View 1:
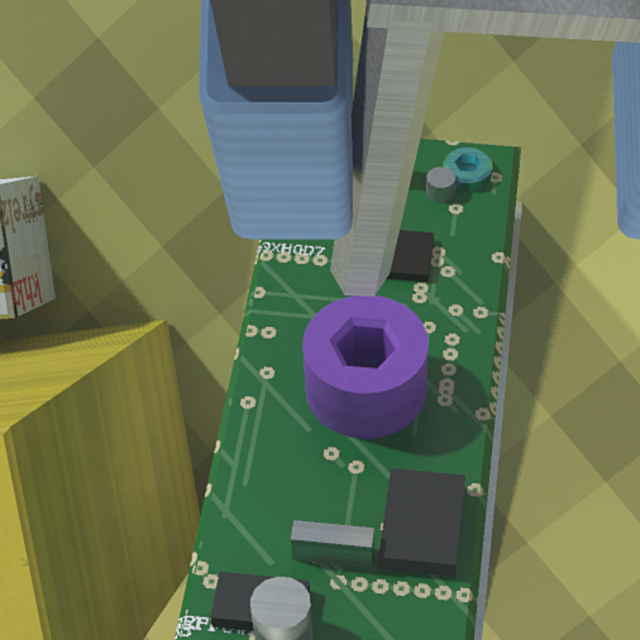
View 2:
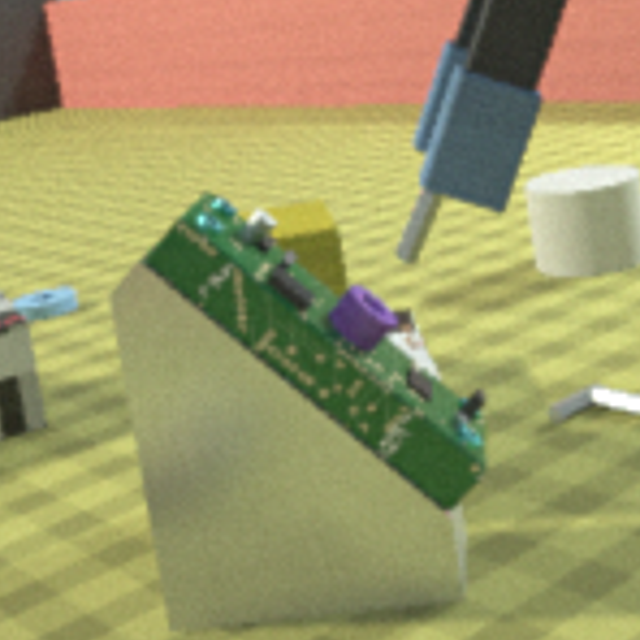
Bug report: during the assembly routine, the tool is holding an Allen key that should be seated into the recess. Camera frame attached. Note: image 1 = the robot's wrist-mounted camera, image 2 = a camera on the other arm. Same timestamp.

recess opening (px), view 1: (365, 343)
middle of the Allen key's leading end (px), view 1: (359, 273)
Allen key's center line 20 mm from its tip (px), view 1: (378, 169)
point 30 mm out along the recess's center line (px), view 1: (362, 101)
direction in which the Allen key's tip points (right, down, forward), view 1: [-0.08, 0.26, 0.96]
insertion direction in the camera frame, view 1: [0.00, 0.55, 0.83]
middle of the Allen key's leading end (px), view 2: (405, 258)
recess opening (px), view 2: (374, 304)
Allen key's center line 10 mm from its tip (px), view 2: (423, 214)
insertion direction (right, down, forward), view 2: [-0.63, 0.76, 0.14]
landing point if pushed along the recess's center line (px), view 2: (369, 300)
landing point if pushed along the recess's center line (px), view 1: (361, 353)
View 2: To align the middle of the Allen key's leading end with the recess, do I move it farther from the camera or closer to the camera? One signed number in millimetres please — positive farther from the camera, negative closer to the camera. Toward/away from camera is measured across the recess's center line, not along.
-0.1
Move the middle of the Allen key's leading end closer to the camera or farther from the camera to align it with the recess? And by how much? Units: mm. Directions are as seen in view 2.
0.1 mm closer
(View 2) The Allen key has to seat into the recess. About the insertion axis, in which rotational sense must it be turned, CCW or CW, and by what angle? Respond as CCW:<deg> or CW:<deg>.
CW:7
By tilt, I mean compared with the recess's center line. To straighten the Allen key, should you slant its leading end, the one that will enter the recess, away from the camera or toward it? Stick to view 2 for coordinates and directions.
toward
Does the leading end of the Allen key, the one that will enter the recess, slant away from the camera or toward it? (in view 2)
away
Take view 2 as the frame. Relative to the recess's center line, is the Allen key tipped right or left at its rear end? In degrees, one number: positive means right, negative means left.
-16
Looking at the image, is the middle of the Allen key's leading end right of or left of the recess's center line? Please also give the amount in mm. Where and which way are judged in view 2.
1.3 mm left
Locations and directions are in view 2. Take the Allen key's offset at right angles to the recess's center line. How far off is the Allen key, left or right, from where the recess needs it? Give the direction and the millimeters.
1.3 mm left
